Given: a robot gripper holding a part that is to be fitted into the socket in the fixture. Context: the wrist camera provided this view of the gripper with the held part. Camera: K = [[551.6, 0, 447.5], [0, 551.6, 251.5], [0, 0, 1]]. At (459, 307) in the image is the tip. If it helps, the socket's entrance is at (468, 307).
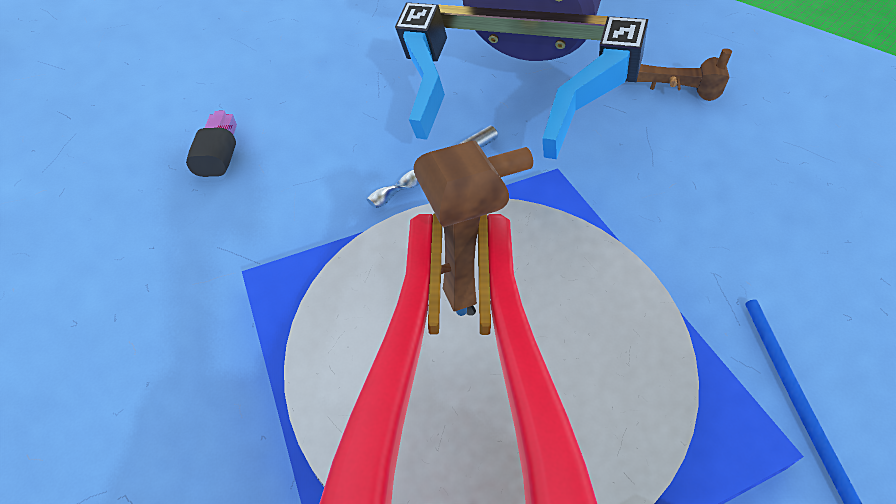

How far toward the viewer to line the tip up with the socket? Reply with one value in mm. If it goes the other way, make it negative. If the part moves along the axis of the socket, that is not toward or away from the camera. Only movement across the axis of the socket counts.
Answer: -17
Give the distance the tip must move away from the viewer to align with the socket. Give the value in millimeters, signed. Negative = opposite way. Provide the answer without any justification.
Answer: +17
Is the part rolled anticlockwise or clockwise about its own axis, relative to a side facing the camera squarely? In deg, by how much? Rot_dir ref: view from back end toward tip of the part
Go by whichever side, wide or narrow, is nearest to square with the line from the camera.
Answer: Anticlockwise, 23°
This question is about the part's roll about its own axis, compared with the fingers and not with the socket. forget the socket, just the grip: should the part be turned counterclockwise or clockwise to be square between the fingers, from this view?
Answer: clockwise
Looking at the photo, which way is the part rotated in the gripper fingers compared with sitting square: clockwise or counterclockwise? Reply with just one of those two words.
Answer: counterclockwise
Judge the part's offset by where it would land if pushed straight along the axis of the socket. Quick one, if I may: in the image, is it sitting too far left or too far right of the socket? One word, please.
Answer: left
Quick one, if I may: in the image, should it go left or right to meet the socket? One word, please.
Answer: right
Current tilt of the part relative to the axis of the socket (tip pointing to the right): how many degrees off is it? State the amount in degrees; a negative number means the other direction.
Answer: 0
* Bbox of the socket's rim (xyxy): [461, 300, 475, 315]
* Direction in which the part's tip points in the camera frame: [0.01, 0.64, 0.77]
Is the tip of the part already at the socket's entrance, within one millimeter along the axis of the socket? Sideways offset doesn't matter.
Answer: No
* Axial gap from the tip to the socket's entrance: 26 mm
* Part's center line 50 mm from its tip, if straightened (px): (460, 178)
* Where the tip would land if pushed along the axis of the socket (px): (459, 351)
